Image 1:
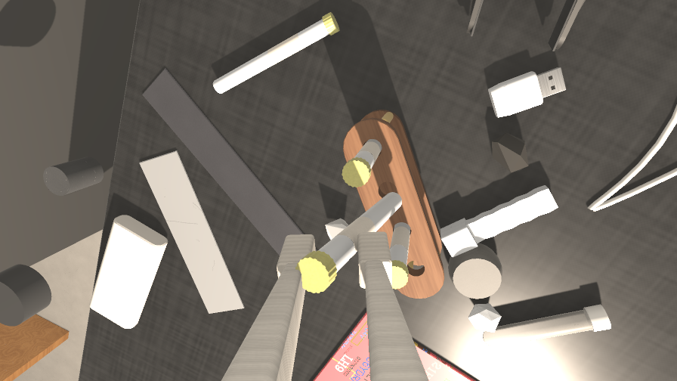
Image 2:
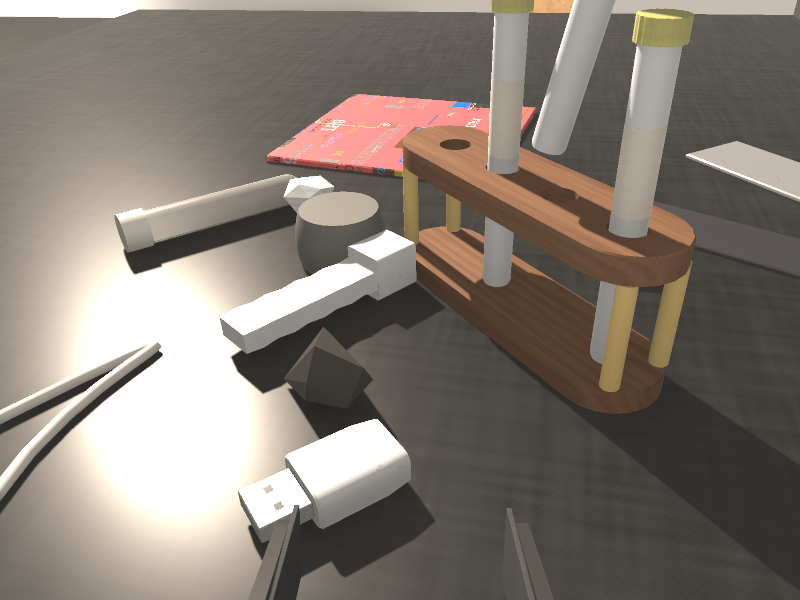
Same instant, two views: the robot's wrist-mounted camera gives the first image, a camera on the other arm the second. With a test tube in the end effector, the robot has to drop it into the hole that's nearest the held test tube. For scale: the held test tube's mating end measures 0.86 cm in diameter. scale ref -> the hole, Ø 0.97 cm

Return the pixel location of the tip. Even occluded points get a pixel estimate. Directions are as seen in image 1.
[393, 200]
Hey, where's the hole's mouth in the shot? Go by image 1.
[387, 190]
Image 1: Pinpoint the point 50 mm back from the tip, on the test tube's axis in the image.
[356, 234]
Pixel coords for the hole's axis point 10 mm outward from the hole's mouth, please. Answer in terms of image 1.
[385, 197]
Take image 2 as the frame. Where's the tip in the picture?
[547, 148]
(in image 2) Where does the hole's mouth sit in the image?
[559, 194]
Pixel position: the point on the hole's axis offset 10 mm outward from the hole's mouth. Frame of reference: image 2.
[563, 157]
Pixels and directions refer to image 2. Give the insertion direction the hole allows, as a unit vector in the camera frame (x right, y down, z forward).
[0.03, 0.84, 0.54]
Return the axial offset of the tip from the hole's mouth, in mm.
12.8 mm
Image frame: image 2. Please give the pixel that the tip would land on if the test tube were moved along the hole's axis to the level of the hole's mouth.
[543, 196]
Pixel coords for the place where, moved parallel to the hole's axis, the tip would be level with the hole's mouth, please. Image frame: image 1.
[395, 192]
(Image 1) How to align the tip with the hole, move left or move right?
Left
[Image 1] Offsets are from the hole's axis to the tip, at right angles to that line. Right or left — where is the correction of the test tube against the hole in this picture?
Left
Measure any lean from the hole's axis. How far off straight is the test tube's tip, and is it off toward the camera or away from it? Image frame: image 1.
1.7°, away from the camera
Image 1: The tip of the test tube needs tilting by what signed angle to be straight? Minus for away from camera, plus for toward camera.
+1.7°
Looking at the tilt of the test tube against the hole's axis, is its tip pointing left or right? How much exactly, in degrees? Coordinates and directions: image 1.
Right, 11.6°
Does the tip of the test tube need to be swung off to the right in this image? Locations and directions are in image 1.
No.
